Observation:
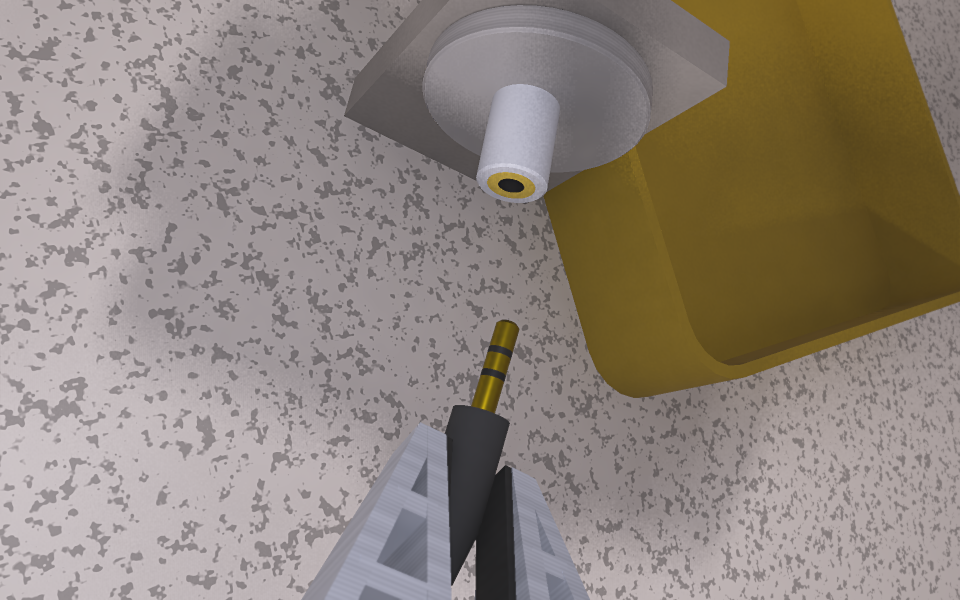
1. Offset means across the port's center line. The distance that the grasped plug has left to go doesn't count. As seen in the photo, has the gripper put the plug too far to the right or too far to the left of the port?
It has put it too far to the right.
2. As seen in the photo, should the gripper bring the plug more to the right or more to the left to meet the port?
It should bring it more to the left.
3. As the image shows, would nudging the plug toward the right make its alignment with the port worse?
Yes
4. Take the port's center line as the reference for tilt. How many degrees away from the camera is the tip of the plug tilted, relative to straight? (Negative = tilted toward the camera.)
-2°
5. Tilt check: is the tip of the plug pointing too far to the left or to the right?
right
